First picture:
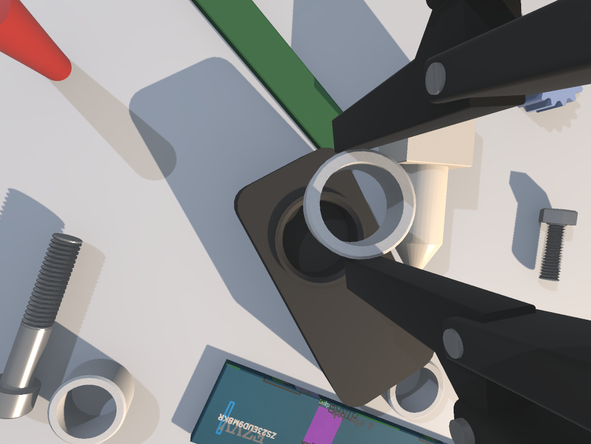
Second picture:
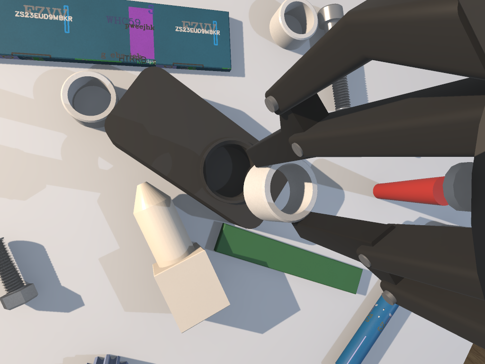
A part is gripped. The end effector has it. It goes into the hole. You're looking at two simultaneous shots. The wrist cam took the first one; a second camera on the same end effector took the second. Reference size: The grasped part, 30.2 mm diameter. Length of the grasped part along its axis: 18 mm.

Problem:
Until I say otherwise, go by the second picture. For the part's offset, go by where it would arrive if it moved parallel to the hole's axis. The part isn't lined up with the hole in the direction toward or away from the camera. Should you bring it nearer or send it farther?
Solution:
Nearer

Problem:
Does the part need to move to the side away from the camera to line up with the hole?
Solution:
No

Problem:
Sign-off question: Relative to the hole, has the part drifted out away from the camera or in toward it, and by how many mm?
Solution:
Out away from the camera, 6.9 mm

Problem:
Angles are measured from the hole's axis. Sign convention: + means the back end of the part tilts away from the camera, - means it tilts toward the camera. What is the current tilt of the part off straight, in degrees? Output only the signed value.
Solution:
+10

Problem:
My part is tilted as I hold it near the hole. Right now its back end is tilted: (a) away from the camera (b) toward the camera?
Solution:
a

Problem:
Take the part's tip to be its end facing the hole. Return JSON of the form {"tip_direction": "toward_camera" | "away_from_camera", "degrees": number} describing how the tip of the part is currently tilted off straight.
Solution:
{"tip_direction": "toward_camera", "degrees": 10}

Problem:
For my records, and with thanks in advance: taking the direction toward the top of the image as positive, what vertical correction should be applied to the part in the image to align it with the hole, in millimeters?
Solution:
+13.1 mm

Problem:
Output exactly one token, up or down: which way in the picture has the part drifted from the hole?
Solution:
down
